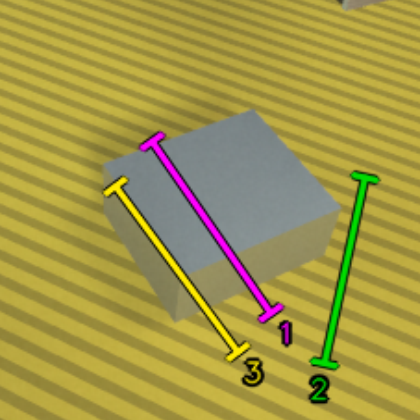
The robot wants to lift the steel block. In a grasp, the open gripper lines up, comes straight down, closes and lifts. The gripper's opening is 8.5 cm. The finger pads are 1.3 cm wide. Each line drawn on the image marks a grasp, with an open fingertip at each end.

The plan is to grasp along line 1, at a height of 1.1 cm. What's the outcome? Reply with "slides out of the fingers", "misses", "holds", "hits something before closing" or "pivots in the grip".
holds
